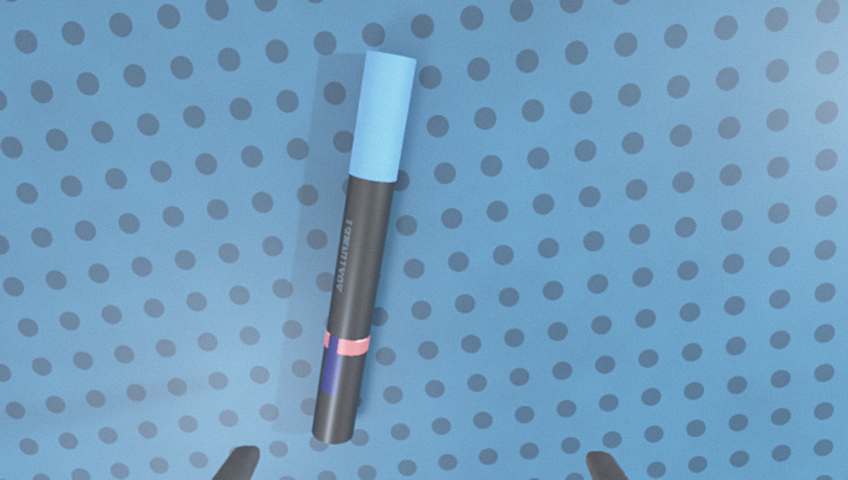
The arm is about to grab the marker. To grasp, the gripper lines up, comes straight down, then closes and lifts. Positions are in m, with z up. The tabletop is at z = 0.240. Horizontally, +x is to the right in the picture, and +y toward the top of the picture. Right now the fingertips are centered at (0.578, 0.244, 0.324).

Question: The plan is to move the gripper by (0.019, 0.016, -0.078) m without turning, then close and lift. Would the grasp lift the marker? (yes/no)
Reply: no

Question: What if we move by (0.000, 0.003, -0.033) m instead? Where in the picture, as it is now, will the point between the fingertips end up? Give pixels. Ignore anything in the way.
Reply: (423, 379)

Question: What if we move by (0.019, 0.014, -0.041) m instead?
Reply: (487, 331)
